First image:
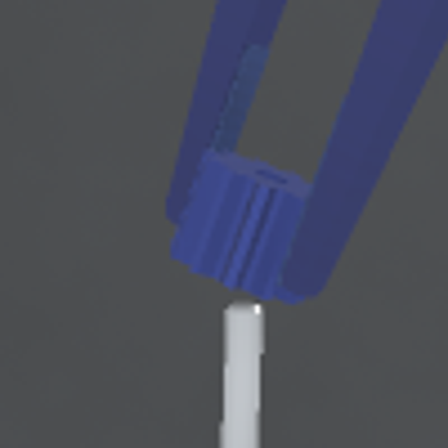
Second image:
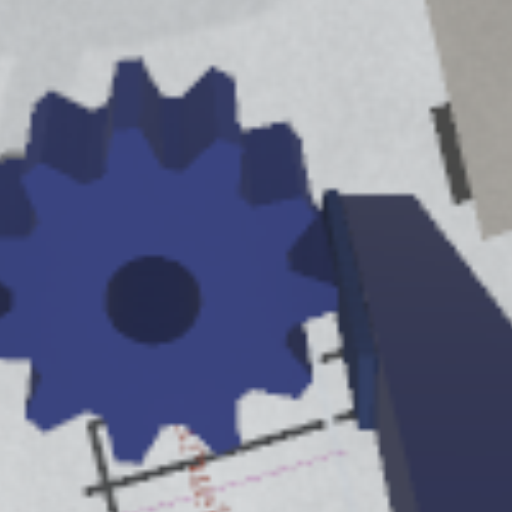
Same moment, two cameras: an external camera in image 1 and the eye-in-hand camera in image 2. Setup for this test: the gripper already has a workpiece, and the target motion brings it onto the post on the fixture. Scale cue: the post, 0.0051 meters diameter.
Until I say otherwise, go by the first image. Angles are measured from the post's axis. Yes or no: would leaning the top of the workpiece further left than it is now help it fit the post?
yes
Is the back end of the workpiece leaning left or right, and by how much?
Right, 18°
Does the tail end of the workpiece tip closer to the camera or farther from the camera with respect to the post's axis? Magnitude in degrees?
closer, 1°
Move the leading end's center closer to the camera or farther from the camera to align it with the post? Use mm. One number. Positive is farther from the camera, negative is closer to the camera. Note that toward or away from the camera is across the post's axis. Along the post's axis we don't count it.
3
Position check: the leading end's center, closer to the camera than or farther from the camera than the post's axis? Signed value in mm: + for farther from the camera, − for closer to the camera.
-3
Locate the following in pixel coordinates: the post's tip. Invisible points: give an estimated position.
[245, 304]
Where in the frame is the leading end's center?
[235, 276]
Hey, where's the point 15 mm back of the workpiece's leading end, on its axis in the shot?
[272, 177]
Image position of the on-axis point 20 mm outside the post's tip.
[250, 165]
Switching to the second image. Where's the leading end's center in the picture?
[153, 216]
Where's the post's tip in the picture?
[150, 251]
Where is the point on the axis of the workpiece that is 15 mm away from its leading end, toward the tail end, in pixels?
[153, 299]
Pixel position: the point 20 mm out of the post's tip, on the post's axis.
[230, 292]
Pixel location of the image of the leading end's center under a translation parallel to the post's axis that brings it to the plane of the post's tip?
[137, 208]
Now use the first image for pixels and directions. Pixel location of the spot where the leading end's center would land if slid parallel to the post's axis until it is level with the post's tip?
[234, 307]
